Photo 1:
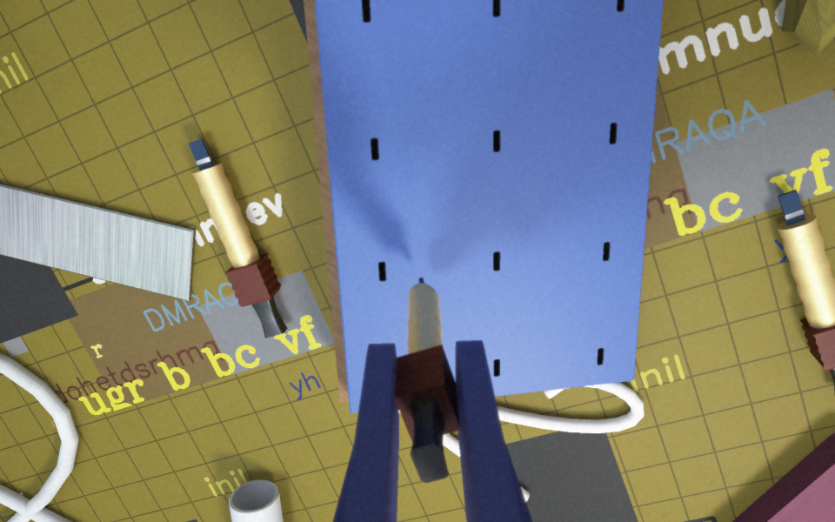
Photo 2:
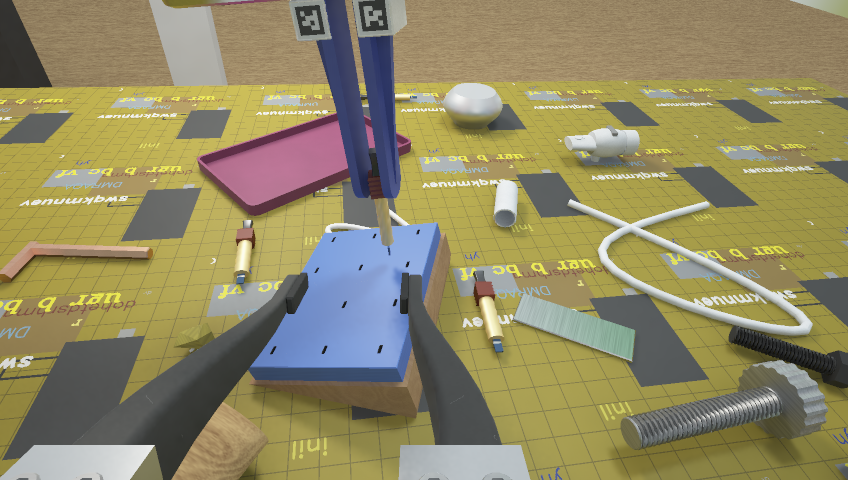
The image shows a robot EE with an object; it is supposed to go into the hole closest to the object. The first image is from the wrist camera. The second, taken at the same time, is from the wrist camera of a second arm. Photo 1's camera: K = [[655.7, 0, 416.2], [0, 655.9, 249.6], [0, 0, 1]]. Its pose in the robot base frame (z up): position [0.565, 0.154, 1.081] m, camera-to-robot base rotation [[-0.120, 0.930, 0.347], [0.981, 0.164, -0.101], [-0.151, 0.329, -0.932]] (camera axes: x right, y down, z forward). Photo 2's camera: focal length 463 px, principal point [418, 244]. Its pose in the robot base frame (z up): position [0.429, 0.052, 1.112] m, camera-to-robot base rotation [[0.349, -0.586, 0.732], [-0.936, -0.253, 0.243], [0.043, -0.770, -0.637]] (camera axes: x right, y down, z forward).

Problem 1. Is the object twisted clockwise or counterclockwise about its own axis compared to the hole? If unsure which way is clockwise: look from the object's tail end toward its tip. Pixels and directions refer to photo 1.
counterclockwise

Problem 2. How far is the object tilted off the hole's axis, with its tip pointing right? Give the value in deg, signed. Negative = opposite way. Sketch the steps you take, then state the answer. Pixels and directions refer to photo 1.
Tip at [423, 285]
50 mm back along its center line: [427, 395]
If it were straight, that would be at [462, 378]
The difference has a component of 38.7 px left
At about 5.07 px/mm, that's 38.7 / 5.07 = 7.6 mm
Its tail end leans asin(7.6 / 50) = 9° that way, so its tip points right
So: 9

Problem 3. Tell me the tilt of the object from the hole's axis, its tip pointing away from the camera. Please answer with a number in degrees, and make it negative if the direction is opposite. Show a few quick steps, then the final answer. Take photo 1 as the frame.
Tip at [423, 285]
50 mm back along its center line: [427, 395]
If it were straight, that would be at [462, 378]
The difference has a component of 5.7 px farther from the camera
At about 4.38 px/mm, that's 5.7 / 4.38 = 1.3 mm
Its tail end leans asin(1.3 / 50) = 1° that way, so its tip points closer to the camera
So: -1

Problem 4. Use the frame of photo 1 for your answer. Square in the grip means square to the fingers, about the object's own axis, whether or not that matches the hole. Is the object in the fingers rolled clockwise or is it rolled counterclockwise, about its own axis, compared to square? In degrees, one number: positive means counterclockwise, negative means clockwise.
16

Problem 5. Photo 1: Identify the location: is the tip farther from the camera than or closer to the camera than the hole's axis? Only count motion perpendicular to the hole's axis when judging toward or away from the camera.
farther

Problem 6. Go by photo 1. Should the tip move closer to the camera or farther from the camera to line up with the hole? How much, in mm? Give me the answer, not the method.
closer, 4.3 mm
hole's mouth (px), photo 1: [382, 271]
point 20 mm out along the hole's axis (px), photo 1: [389, 299]
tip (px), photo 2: [389, 253]
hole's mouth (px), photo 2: [407, 264]
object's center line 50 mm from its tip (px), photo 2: [378, 182]
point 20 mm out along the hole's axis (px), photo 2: [399, 239]
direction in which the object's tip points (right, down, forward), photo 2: [0.10, 0.82, 0.56]
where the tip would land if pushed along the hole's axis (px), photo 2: [393, 263]
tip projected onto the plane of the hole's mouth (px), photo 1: [418, 274]
